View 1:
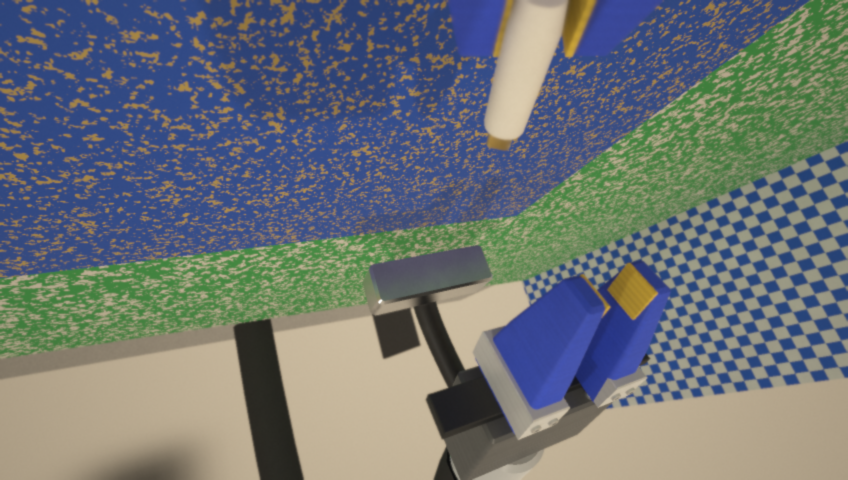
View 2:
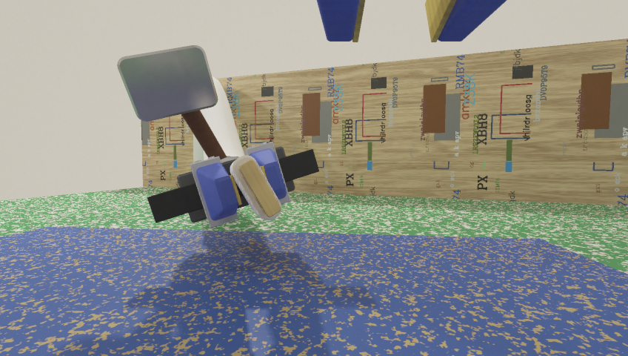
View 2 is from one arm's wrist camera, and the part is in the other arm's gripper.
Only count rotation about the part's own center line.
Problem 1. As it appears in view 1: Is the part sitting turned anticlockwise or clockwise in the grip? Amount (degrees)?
13° clockwise
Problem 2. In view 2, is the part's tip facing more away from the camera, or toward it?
Toward
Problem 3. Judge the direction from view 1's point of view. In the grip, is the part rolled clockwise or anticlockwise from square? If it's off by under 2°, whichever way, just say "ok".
Clockwise
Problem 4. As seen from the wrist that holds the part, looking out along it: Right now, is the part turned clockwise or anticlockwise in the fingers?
Clockwise
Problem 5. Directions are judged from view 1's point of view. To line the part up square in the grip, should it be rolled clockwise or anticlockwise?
Anticlockwise
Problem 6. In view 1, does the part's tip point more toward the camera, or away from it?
Away
